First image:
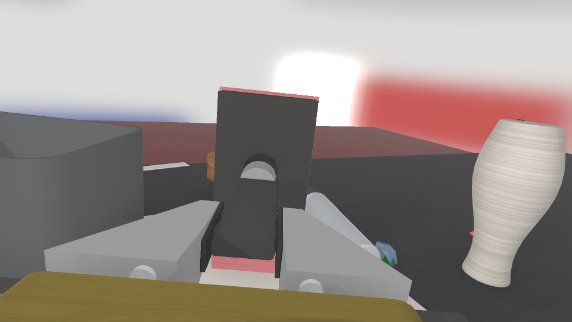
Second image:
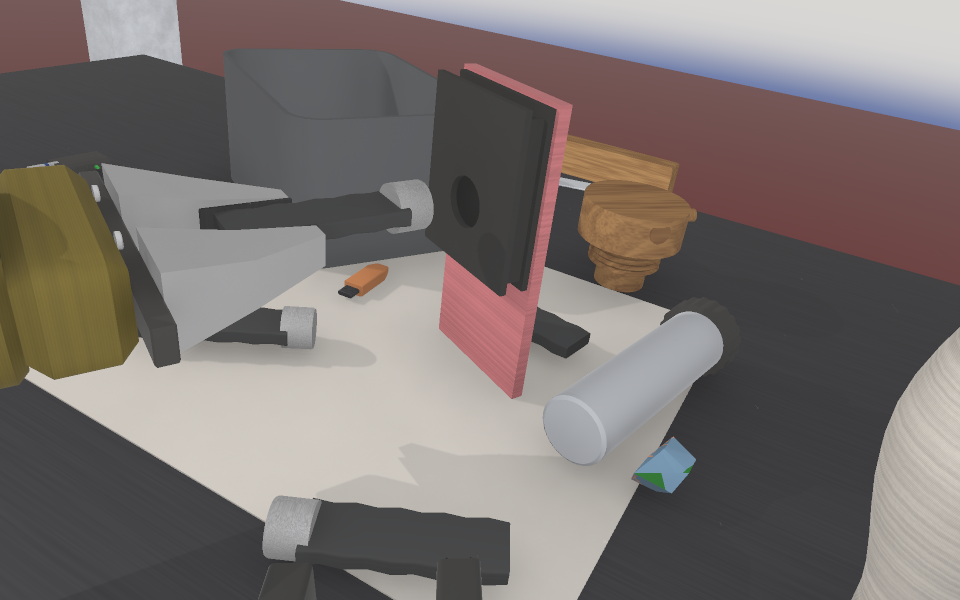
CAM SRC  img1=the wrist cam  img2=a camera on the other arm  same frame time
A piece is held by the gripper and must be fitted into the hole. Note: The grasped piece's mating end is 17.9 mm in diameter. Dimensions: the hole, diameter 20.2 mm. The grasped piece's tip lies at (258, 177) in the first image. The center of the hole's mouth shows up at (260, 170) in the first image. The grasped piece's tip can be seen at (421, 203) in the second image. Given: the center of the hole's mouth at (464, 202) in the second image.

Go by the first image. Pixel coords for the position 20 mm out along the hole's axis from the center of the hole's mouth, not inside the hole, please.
(257, 181)
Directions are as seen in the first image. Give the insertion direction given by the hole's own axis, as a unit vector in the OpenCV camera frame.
[-0.01, -0.26, 0.97]
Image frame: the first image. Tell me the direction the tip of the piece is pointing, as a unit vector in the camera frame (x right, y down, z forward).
[-0.01, -0.26, 0.96]
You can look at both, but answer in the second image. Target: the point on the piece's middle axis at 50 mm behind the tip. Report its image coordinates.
(287, 223)
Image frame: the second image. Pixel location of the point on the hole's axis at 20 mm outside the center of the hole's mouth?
(418, 208)
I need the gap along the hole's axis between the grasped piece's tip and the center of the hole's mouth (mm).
19.1 mm
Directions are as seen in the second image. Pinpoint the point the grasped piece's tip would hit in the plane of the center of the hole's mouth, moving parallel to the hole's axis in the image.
(465, 197)
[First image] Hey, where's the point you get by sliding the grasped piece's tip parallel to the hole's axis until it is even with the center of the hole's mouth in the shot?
(261, 167)
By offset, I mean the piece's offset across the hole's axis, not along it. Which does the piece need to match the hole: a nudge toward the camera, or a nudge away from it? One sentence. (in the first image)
It needs a nudge away from the camera.
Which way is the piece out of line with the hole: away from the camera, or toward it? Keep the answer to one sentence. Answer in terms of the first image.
It is out of line toward the camera.
